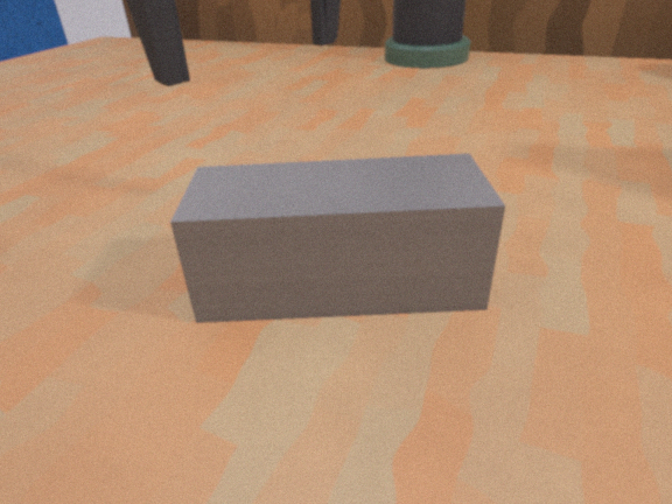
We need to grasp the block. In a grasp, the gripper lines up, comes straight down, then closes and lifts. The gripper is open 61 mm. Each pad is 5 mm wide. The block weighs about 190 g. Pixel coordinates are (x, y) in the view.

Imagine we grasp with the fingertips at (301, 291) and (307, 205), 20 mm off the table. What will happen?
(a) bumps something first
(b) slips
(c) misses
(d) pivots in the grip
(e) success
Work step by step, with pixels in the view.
Way in: clear.
The fingers overlap it by 25 mm from their tips.
Width at the pads: 43 mm
Once gripped, the pads press on it head-on.
Weight: about 190 g
Center of mass: (336, 235), 13 mm horizontally from the middle of where it's gripped
The pads can hold that.
Answer: e
